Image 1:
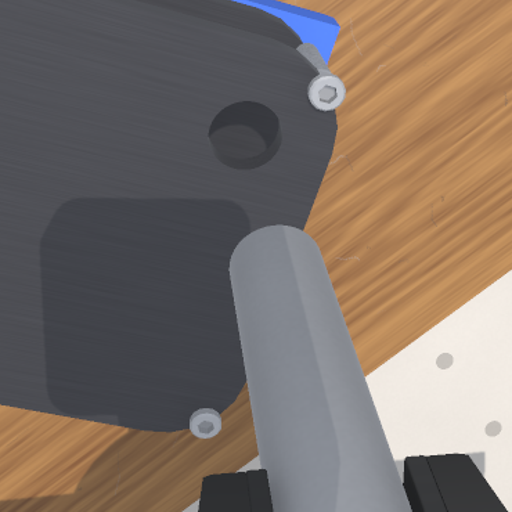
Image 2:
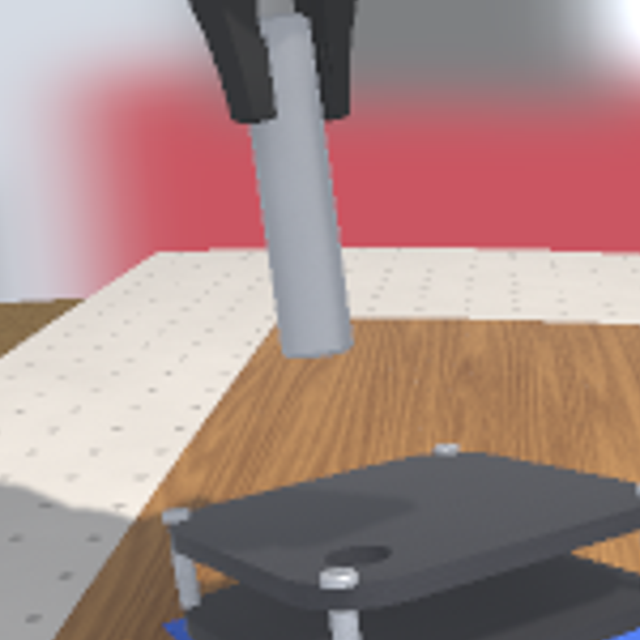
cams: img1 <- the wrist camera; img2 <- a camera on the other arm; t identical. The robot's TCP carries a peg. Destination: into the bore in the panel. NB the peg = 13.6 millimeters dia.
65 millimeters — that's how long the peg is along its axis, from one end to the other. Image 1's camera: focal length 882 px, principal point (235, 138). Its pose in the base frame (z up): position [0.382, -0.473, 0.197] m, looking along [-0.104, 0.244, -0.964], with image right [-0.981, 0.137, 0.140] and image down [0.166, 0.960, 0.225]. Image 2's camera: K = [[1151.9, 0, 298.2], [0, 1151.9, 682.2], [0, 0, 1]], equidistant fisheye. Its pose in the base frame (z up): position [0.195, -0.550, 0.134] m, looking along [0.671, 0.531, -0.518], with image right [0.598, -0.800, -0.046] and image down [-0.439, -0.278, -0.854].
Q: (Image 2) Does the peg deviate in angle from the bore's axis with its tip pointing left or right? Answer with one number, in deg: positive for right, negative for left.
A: 0
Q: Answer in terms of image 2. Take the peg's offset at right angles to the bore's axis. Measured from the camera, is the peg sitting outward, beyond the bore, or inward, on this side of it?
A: Outward
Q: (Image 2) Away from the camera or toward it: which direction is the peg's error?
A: Away from the camera.
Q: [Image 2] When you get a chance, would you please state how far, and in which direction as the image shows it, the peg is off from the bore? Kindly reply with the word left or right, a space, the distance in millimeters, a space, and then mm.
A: left 3 mm
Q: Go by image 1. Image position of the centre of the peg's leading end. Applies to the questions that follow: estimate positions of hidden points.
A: (274, 262)
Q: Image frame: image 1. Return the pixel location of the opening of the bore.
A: (245, 136)
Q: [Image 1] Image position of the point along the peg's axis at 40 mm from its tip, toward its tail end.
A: (325, 461)
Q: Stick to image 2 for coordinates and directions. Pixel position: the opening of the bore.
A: (358, 555)
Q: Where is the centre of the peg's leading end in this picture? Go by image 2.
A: (318, 354)
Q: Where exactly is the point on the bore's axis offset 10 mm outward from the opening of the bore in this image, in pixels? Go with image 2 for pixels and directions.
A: (352, 506)
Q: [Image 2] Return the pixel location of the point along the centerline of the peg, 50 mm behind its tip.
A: (282, 93)
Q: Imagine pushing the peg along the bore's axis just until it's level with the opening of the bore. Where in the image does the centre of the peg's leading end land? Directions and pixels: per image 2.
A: (344, 554)
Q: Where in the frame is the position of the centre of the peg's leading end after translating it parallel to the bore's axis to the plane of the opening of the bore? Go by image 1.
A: (247, 152)
